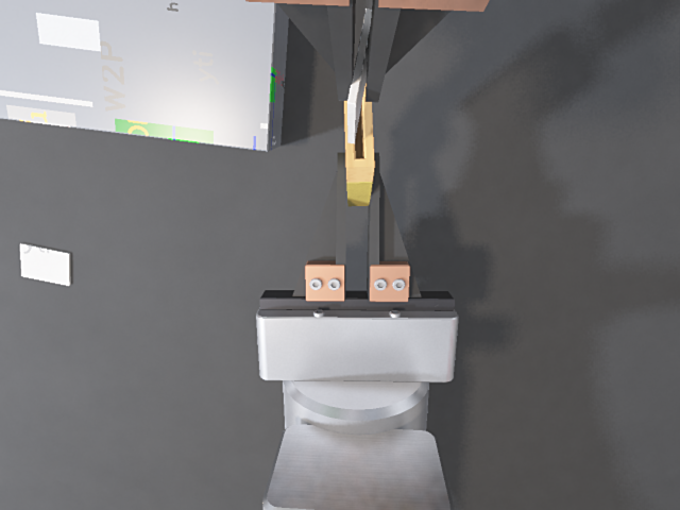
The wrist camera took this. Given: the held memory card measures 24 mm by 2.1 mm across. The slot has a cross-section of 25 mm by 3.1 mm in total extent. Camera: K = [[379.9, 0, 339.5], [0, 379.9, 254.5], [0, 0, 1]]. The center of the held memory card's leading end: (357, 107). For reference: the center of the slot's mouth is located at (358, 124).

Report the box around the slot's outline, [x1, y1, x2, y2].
[353, 91, 364, 158]
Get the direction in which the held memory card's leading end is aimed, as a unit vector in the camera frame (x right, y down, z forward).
[0.02, 0.01, 1.00]
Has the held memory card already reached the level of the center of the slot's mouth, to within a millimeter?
No
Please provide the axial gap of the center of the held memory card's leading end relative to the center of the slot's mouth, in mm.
5.9 mm
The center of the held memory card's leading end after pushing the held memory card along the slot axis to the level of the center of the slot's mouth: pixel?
(357, 117)
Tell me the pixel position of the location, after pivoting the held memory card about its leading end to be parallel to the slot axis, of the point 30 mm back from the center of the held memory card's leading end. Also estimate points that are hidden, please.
(359, 41)
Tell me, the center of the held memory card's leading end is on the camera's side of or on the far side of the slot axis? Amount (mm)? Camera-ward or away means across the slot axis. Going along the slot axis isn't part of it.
Far side, 2.4 mm
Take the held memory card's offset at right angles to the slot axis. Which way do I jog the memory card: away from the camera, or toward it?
toward
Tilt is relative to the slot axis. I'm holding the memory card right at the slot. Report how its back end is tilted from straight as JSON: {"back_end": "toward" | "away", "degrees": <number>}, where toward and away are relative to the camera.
{"back_end": "toward", "degrees": 10}
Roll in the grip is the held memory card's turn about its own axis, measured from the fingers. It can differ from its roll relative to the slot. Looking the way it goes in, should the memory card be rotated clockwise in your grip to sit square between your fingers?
No
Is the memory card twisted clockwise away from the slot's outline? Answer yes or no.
Yes
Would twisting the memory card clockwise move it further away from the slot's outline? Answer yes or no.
Yes
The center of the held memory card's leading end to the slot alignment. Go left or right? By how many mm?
Right, 0.4 mm
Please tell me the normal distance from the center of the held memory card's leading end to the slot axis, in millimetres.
2.5 mm
